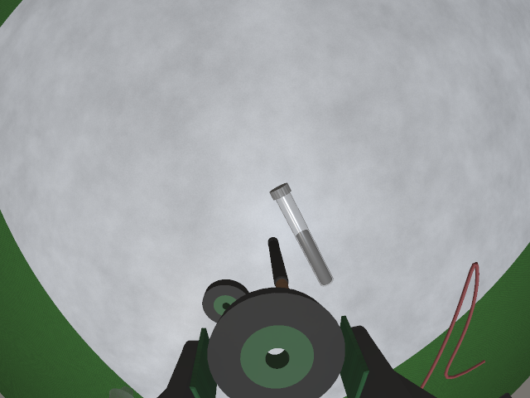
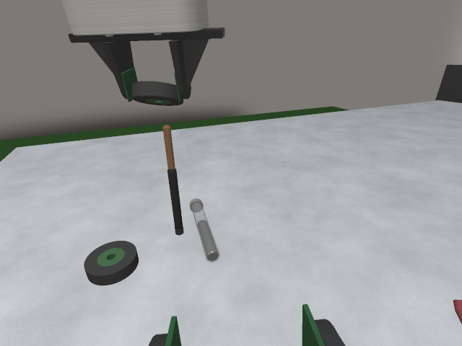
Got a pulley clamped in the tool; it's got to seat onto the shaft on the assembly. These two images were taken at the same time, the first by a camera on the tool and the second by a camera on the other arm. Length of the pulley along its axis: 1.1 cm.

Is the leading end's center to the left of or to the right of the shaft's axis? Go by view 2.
left
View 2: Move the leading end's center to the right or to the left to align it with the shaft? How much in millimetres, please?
right, 4 mm
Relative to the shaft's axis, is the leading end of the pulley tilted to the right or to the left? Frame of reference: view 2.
left
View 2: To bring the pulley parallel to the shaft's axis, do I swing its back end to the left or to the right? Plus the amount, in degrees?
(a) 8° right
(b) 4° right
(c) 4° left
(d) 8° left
d
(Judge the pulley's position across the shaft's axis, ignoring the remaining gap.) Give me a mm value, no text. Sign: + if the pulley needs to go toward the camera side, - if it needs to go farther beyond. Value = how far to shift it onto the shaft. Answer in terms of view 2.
9
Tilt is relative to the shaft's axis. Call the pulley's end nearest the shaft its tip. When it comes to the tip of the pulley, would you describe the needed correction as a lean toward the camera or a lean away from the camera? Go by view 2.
Away
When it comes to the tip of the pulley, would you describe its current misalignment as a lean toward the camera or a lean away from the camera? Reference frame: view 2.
Toward
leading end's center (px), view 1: [275, 345]
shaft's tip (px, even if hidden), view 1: [290, 327]
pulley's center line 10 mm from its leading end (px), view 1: [277, 356]
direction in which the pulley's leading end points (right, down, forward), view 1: [-0.02, 0.20, 0.98]
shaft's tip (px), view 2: [166, 125]
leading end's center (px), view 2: [158, 101]
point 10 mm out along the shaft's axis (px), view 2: [164, 113]
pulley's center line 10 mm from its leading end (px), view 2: [158, 89]
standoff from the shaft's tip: 18 mm
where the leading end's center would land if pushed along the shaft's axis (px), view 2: [161, 123]
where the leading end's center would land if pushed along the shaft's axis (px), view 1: [271, 315]
